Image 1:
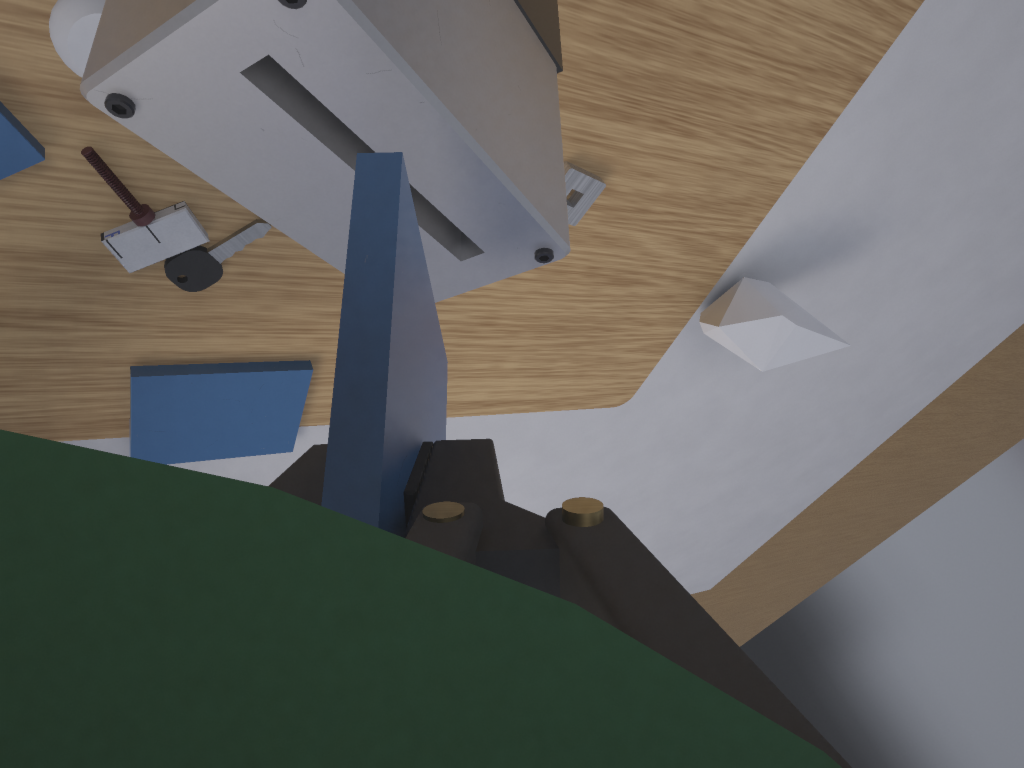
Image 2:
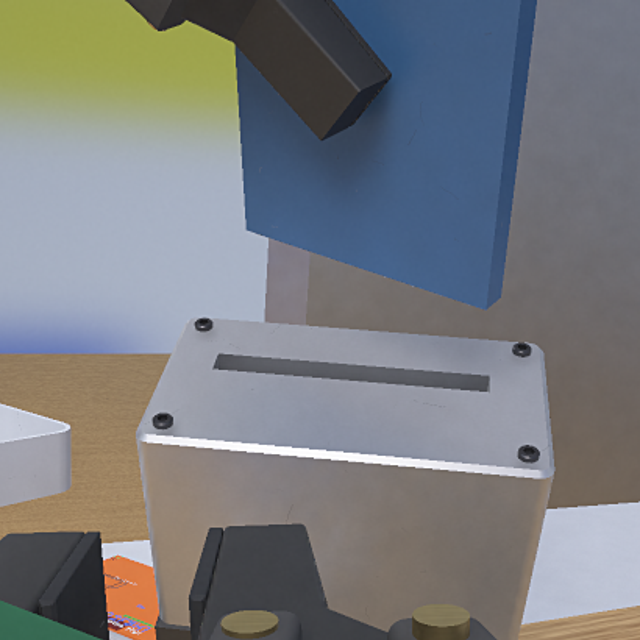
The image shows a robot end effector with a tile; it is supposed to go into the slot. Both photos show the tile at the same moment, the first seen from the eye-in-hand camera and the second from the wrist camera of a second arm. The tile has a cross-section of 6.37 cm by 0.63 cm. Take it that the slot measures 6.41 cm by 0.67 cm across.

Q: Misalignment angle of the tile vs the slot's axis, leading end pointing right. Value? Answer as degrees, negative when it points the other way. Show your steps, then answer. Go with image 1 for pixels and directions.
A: Leading end at [412, 280]
30 mm back along its center line: [404, 436]
If it were straight, that would be at [407, 438]
The difference has a component of 2.9 px left
At about 6.25 px/mm, that's 2.9 / 6.25 = 0.5 mm
Its rear end leans asin(0.5 / 30) = 1° that way, so its leading end points right
=> 1

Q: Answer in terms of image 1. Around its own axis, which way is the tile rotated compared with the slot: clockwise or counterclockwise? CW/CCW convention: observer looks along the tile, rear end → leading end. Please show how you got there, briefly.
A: Across its leading end, its midline runs from [395, 281] to [430, 280]
Matched to the slot, that would run from [398, 285] to [427, 275]
So it's rolled about 29° clockwise
=> clockwise

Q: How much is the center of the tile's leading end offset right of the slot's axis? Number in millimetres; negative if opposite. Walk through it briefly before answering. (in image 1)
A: Leading end at [412, 280], slot at [383, 178]
Gap along the axis ≈ 25.0 mm
Pushed straight in, it lands at [416, 171]
Its miss has a component of 32.5 px right
Scale that way ≈ 5.2 px/mm
Offset = 32.5 / 5.2 = 6.2 mm
=> 6.2

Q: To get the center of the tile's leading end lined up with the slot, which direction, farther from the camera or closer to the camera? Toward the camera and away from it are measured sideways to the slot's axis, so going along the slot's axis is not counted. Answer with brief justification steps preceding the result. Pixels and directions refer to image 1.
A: Image 1: leading end at [412, 280], slot at [383, 178]
Image 2: leading end at [365, 262], slot at [350, 372]
Let g be the gap along the axis, d the offset away from image 1's camera, and s the offset to the right in image 1
s ≈ 6.2 mm
In image 1 it looks 17.1 mm out along the axis: 0.76 g + 0.64 d - 0.02 s = 17.1
In image 2 it looks 24.4 mm out along the axis: 0.83 g - 0.39 d + 0.4 s = 24.4
Solving: g = 25.1 mm, d = -2.9 mm
=> farther

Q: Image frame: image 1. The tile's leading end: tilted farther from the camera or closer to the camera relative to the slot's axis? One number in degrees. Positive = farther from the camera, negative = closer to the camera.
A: 1

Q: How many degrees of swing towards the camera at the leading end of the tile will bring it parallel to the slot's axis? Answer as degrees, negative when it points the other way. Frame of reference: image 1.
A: 1
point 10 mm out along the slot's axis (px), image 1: [381, 219]
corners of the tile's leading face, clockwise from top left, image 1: [357, 152], [402, 150], [447, 361], [419, 362]
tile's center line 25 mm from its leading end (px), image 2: [367, 152]
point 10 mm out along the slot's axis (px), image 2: [352, 335]
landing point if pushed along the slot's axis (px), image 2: [360, 357]

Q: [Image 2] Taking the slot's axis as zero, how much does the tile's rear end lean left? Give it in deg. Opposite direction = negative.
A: 1

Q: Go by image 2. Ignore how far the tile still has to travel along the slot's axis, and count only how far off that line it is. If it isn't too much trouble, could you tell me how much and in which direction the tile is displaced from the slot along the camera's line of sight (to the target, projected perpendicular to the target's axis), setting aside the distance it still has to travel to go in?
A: 6.5 mm away from the camera

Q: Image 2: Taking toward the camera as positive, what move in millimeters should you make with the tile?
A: 6.5 mm
